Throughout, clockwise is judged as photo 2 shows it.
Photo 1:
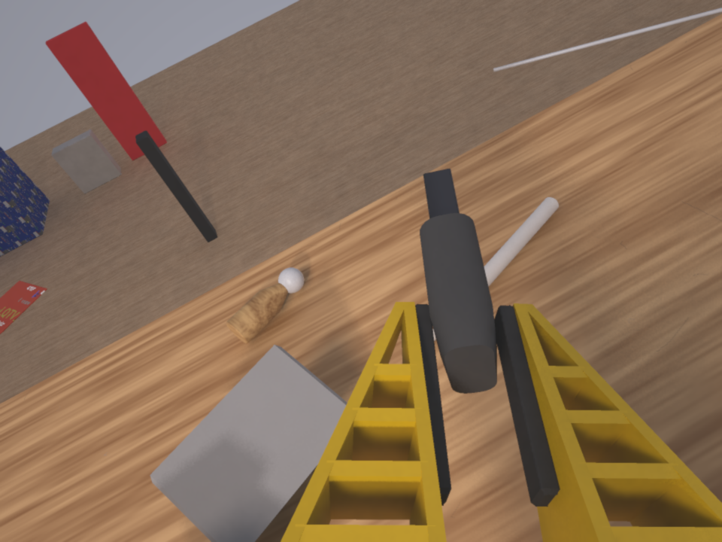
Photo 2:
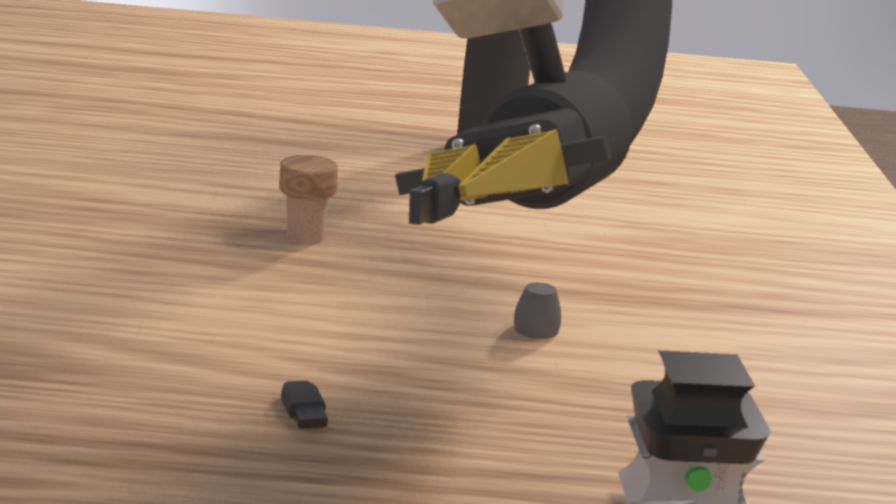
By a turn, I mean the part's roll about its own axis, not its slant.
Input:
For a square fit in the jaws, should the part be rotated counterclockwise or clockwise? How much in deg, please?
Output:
16° counterclockwise
